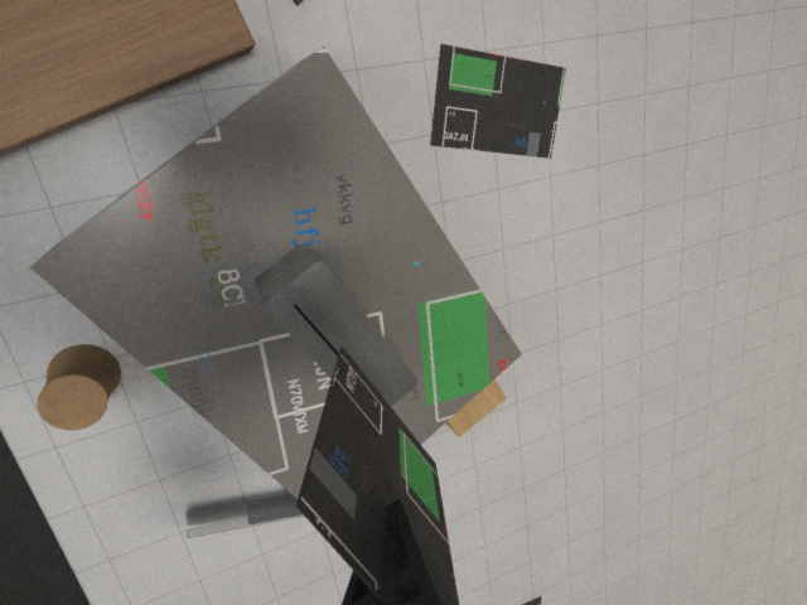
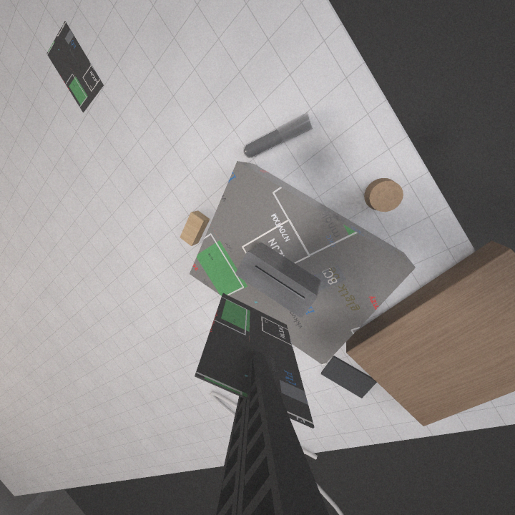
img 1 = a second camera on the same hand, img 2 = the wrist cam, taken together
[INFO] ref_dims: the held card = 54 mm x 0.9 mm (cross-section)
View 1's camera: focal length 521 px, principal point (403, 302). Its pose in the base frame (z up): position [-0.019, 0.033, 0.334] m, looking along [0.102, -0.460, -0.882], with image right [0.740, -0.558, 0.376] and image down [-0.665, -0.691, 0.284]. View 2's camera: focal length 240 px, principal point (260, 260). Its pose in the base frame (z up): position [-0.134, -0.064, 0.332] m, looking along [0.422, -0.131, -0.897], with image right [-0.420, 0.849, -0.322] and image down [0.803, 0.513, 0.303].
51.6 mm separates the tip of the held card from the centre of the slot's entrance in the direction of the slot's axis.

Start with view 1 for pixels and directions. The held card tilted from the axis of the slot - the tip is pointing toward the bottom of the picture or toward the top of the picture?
down

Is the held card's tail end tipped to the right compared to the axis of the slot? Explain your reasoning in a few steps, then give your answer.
Tip at (389, 407)
50 mm back along its center line: (390, 493)
If it were straight, that would be at (458, 496)
The difference has a component of 65.1 px to the left
At about 3.72 px/mm, that's 65.1 / 3.72 = 17.5 mm
Its tail end leans asin(17.5 / 50) = 20° that way, so its tip points to the right
Answer: no

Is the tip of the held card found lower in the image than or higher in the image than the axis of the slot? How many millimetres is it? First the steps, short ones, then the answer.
Tip at (389, 407), slot at (335, 351)
Gap along the axis ≈ 51.6 mm
Pushed straight in, it lands at (347, 352)
Its miss has a component of 2.5 px toward the bottom of the picture
Scale that way ≈ 2.16 px/mm
Offset = 2.5 / 2.16 = 1.2 mm
Answer: lower, 1.2 mm
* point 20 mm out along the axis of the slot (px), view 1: (348, 370)
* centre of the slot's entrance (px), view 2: (279, 281)
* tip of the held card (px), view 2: (255, 309)
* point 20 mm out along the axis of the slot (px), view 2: (273, 290)
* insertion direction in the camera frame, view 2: [0.32, -0.30, 0.90]
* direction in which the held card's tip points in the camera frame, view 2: [-0.03, -0.23, 0.97]
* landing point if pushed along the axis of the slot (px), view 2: (273, 282)
